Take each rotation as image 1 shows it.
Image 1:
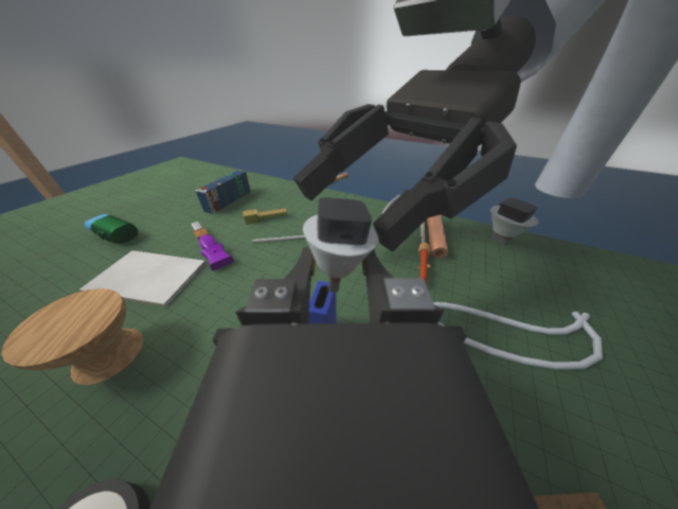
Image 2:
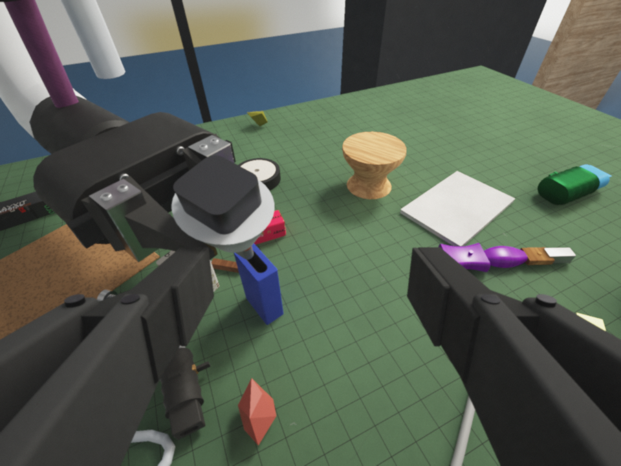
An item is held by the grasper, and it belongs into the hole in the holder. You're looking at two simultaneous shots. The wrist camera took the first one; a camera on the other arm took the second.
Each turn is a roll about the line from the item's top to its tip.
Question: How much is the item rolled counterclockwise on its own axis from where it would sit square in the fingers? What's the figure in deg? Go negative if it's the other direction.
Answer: 4
